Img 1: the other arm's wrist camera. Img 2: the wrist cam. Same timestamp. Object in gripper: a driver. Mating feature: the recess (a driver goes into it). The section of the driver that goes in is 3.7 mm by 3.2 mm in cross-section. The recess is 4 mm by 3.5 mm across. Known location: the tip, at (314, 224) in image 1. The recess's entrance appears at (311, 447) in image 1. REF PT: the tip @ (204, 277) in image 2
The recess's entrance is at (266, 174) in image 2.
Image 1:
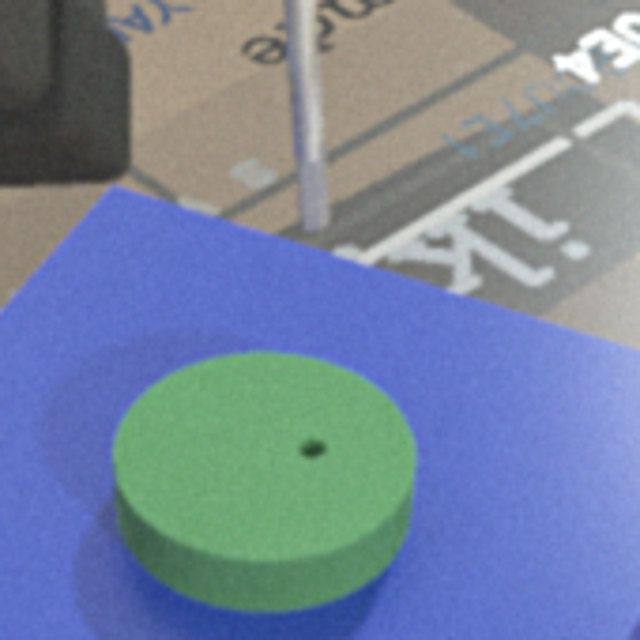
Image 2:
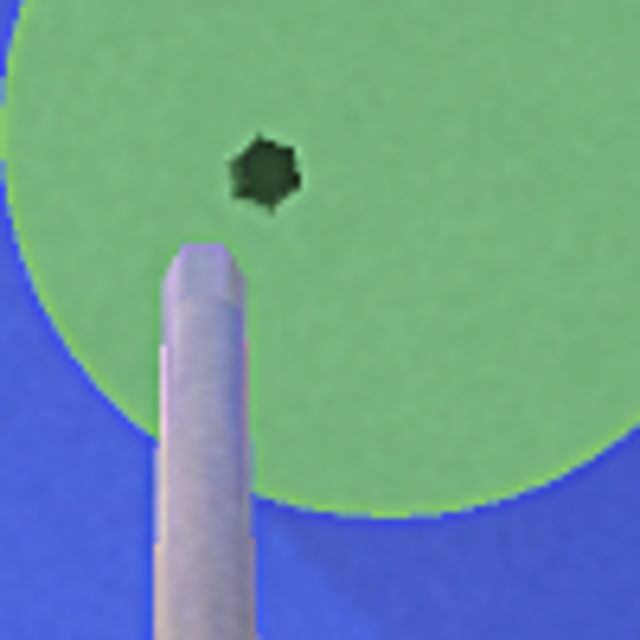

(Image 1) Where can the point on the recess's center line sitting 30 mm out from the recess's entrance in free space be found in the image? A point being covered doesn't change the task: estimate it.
(318, 273)
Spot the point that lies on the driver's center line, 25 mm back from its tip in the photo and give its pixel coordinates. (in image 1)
(301, 41)
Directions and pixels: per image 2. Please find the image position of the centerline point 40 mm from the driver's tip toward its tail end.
(204, 555)
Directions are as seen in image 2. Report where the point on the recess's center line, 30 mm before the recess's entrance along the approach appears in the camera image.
(213, 281)
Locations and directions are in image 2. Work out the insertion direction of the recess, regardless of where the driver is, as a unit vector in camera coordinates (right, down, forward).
[0.10, -0.32, 0.94]
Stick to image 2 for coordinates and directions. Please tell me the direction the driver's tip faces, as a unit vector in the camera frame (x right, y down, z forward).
[0.00, -0.38, 0.92]
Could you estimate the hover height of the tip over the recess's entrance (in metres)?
0.039 m
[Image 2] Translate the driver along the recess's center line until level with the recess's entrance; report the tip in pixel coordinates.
(275, 137)
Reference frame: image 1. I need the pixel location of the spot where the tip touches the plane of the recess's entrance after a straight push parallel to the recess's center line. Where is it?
(306, 456)
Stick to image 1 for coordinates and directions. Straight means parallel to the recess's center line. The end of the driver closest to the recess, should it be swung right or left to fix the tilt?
It should be swung left.
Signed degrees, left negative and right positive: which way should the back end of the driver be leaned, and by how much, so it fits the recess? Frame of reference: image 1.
+5°
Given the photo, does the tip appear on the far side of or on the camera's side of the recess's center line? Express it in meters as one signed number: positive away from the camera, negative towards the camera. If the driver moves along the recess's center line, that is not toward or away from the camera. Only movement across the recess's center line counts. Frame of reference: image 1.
-0.002
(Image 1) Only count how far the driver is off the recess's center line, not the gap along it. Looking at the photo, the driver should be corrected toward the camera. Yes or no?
No
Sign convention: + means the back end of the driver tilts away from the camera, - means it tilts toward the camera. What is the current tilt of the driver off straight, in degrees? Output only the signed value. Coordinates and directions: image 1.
+4
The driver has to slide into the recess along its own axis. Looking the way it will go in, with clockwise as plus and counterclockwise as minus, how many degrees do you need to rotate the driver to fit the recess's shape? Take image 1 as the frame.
+19°
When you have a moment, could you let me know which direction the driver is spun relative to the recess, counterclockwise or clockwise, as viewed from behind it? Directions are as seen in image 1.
Counterclockwise
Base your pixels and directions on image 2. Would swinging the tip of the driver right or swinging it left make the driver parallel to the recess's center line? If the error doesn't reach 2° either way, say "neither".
Right
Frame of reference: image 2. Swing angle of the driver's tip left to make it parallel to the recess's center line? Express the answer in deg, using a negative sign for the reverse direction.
-5
